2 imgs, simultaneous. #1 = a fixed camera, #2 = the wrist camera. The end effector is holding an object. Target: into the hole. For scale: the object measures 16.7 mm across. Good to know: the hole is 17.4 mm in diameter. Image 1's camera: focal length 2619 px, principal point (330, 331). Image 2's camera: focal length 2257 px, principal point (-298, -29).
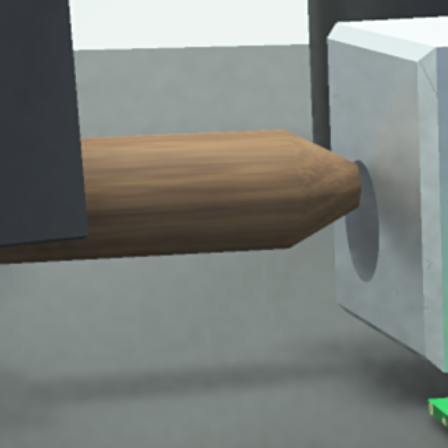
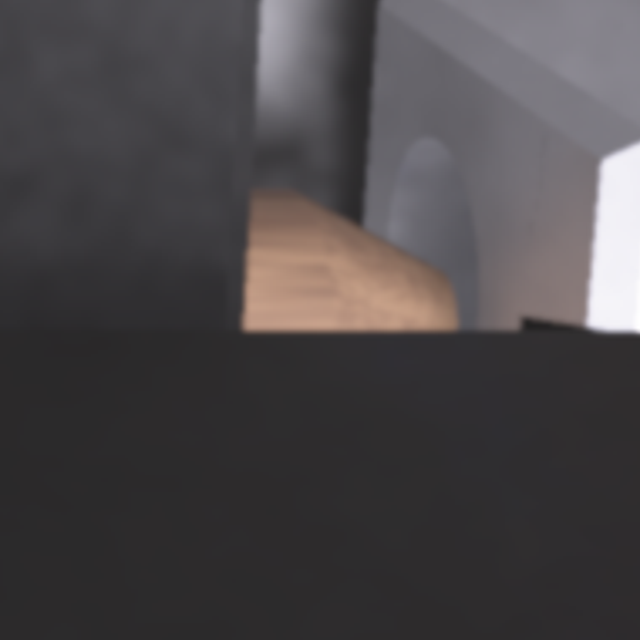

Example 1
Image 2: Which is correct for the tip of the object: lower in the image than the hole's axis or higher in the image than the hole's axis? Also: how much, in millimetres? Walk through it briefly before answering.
Tip at (438, 318), hole at (431, 265)
Gap along the axis ≈ 1.3 mm
Pushed straight in, it lands at (457, 317)
Its miss has a component of 53.1 px toward the bottom of the picture
Scale that way ≈ 15.06 px/mm
Offset = 53.1 / 15.06 = 3.5 mm
Final answer: lower, 3.5 mm
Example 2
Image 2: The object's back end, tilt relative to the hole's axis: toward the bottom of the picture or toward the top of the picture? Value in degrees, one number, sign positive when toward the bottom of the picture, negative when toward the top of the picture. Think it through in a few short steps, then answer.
Tip at (438, 318)
10 mm back along its center line: (289, 316)
If it were straight, that would be at (288, 319)
The difference has a component of 3.6 px toward the top of the picture
At about 15.37 px/mm, that's 3.6 / 15.37 = 0.2 mm
Its back end leans asin(0.2 / 10) = 1° that way, so its tip points toward the bottom of the picture
Final answer: -1
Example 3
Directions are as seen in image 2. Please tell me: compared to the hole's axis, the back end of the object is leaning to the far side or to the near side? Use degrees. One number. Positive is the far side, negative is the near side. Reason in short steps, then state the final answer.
If it were straight, the object would be seen about 71° from end-on
It's seen about 69° from end-on
Its back end leans 71 - 69 = 2° to the near side, so its tip points to the far side
Final answer: -2
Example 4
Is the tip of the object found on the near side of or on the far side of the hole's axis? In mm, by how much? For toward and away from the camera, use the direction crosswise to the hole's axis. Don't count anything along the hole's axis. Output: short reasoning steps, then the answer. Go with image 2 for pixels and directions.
Image 2: tip at (438, 318), hole at (431, 265)
Image 1: tip at (355, 185), hole at (361, 221)
Let g be the gap along the axis, d the offset away from image 2's camera, and s the offset downward in image 2
s ≈ 3.5 mm
In image 2 it looks -0.3 mm out along the axis: 0.94 g + 0.33 d = -0.3
In image 1 it looks -5.1 mm across the axis (down is positive): 0.98 d - 0.2 s = -5.1
Solving: g = 1.3 mm, d = -4.5 mm
Final answer: near side, 4.5 mm
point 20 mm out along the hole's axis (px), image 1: (224, 231)
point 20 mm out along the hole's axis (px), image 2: (140, 267)
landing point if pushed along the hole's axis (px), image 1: (363, 185)
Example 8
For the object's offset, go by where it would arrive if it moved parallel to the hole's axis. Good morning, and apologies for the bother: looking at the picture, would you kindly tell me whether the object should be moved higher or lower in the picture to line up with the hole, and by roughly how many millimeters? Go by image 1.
Lower, by 5.1 mm
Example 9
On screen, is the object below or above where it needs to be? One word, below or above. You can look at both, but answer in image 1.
above
